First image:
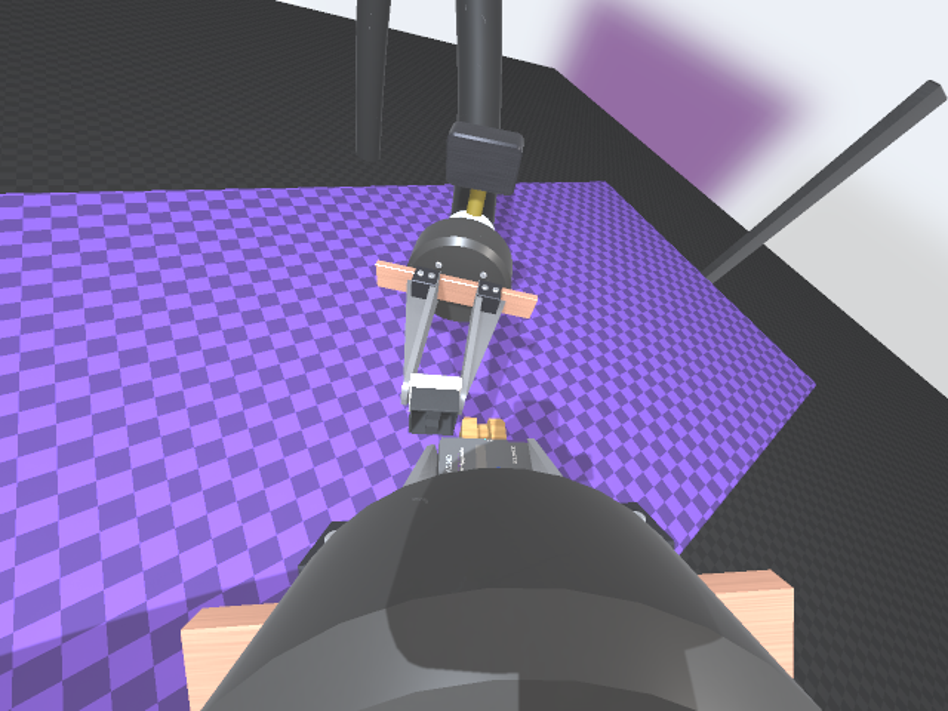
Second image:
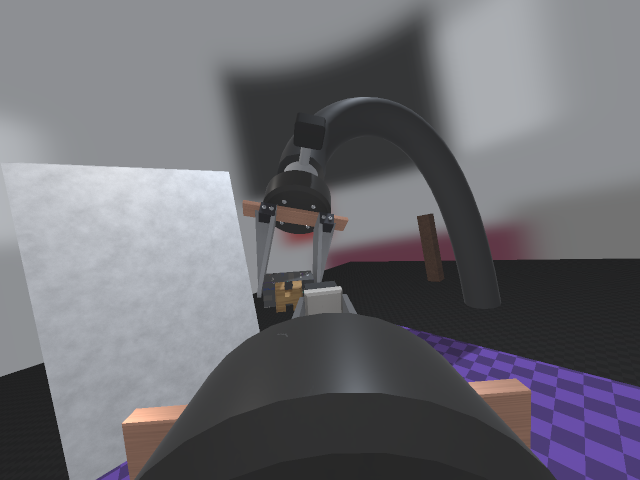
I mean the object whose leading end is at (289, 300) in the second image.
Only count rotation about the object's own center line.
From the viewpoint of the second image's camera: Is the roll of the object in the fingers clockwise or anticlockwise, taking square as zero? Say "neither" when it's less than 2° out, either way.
Anticlockwise
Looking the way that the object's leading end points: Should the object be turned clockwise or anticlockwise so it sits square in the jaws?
Anticlockwise
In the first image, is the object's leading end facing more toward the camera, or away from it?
Away
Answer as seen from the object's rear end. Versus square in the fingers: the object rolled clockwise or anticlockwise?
Clockwise
